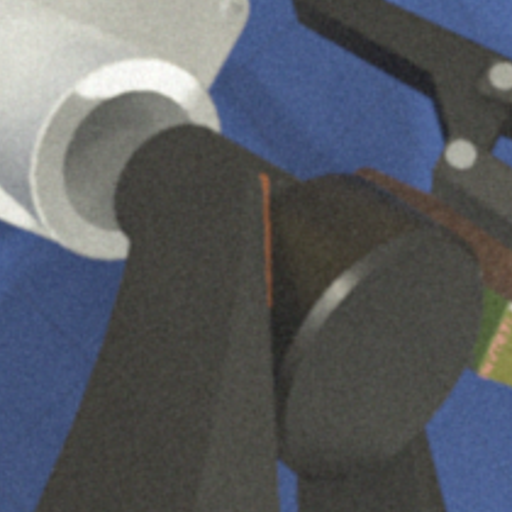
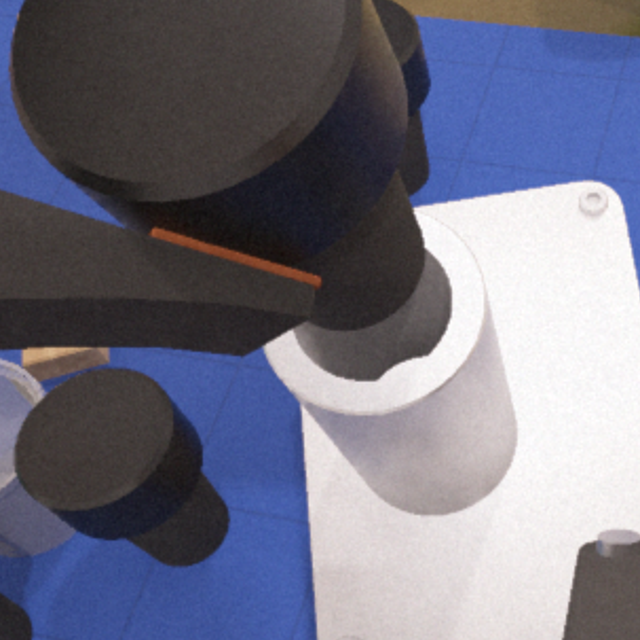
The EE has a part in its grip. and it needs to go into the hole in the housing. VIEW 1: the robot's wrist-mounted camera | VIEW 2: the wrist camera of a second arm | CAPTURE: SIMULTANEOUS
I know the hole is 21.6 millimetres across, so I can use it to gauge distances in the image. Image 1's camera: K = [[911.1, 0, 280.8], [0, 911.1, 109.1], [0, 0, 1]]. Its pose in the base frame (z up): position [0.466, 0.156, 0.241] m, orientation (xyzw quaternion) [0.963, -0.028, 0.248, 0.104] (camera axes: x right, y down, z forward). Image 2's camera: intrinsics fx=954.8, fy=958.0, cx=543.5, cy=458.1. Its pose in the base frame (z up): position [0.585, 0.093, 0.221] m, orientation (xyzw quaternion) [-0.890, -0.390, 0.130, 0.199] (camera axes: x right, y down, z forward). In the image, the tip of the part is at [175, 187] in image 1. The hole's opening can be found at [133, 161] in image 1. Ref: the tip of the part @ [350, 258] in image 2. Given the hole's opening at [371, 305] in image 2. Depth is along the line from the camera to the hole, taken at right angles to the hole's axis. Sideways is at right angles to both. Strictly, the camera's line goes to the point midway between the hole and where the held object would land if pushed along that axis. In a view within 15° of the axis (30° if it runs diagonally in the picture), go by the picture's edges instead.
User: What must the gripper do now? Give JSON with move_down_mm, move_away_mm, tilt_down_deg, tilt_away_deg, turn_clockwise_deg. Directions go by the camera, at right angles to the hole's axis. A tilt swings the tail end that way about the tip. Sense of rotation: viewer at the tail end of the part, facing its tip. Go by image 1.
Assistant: {"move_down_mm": 0.1, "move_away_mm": 0.1, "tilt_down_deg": -4, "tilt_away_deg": -4, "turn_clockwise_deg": 0}

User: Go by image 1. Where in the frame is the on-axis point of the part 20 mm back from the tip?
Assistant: [263, 258]

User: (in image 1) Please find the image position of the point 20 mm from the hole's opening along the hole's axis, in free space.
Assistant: [207, 209]

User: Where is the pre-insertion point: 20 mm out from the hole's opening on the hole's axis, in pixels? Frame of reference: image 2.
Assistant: [331, 222]

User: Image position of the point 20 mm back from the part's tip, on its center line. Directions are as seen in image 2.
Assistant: [286, 171]

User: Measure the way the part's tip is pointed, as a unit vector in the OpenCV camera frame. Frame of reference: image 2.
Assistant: [0.12, 0.22, 0.97]

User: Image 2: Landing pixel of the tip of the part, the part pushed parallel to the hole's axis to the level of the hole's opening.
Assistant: [372, 304]

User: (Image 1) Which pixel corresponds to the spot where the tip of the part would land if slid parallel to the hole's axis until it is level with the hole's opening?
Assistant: [133, 160]
